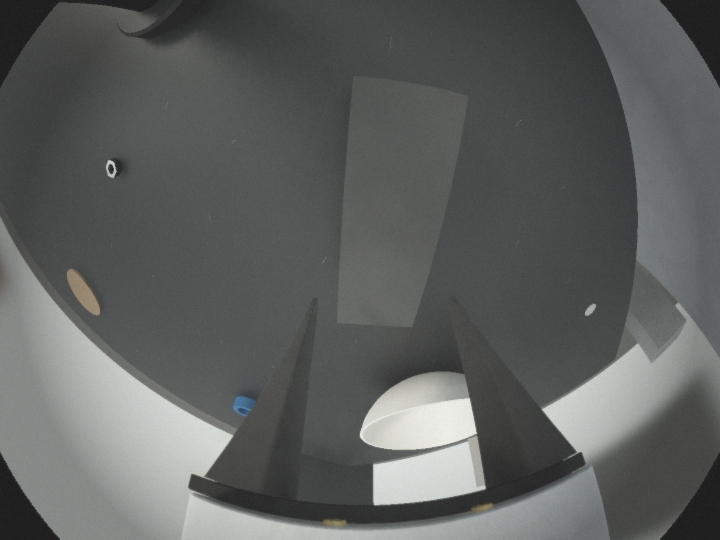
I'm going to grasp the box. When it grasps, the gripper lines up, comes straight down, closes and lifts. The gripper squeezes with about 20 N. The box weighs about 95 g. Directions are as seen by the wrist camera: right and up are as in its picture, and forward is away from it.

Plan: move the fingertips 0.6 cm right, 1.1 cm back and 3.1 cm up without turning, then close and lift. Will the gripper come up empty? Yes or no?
Yes

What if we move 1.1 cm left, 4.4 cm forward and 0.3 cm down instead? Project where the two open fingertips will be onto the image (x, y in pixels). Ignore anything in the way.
[312, 296] and [411, 295]

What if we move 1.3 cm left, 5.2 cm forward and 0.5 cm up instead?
[312, 286] and [407, 284]

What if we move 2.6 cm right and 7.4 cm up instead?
[367, 164] and [483, 170]

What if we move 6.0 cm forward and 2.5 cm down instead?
[331, 323] and [420, 321]

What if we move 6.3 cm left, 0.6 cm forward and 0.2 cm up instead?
[219, 293] and [329, 294]

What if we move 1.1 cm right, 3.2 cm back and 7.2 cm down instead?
[336, 453] and [475, 442]

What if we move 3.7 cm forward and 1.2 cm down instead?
[327, 311] and [429, 309]

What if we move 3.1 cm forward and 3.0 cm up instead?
[325, 249] and [432, 247]
